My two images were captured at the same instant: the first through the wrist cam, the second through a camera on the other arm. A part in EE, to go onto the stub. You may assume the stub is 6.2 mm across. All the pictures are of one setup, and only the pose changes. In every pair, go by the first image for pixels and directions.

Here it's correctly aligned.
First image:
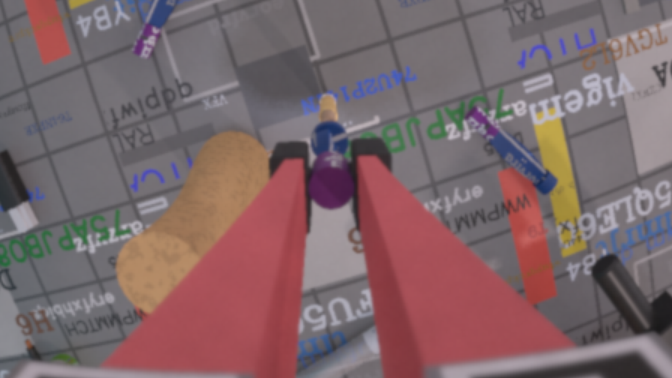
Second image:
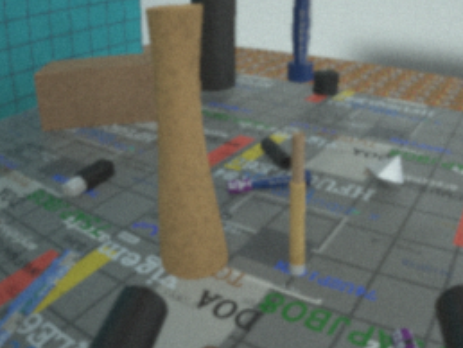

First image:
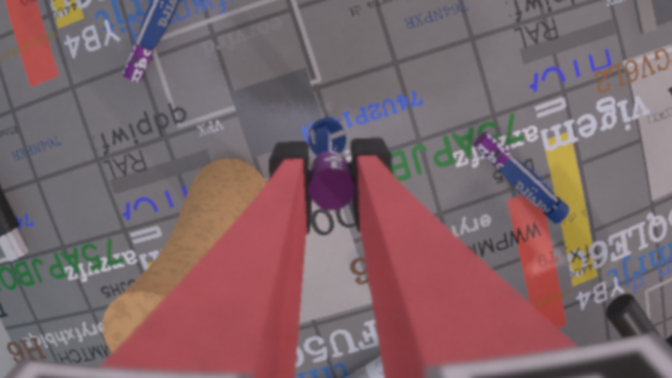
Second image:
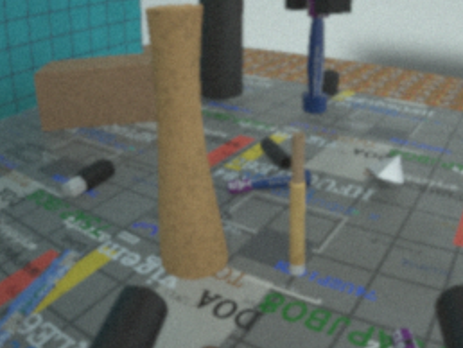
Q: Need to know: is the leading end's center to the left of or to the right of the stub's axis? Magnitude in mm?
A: Left, 1.5 mm
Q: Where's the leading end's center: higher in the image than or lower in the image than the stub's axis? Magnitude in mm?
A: Higher, 12.0 mm
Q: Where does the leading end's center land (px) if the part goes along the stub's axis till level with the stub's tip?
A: x=326, y=131
